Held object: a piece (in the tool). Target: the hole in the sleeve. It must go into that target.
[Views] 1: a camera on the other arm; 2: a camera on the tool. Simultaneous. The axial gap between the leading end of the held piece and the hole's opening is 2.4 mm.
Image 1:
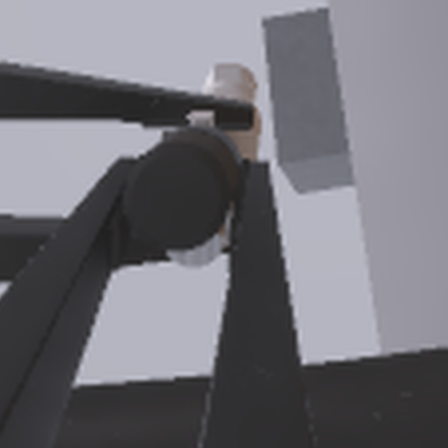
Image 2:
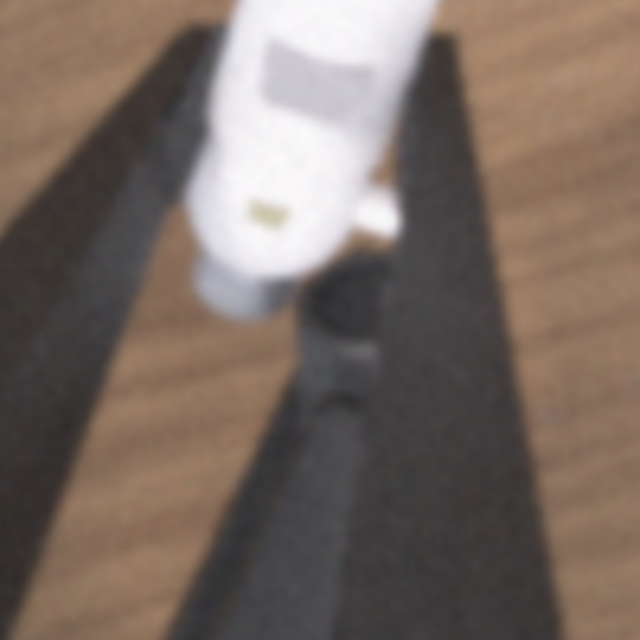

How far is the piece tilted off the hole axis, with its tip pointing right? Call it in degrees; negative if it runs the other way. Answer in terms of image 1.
-1

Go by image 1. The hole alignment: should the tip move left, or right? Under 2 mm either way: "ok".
ok

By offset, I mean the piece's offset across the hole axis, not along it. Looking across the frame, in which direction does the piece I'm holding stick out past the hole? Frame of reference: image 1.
To the left.

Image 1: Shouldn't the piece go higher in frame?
Yes

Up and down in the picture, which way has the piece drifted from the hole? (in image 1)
Down

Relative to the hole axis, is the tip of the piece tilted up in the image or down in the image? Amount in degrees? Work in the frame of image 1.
Down, 21 degrees

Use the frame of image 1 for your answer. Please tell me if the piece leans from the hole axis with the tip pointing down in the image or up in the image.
Down
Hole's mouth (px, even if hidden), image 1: (198,170)
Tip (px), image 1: (192,242)
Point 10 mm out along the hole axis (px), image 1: (205,161)
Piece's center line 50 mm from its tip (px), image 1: (224,113)
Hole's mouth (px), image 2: (370,295)
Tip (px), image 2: (243,282)
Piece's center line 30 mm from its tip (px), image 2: (328,28)
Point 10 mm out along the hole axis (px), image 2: (364,209)
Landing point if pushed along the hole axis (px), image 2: (245,303)
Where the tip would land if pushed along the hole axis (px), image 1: (190,246)

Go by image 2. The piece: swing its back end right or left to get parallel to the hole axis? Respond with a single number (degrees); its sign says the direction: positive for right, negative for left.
-20

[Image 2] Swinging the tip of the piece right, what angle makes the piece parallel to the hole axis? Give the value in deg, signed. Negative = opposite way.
20
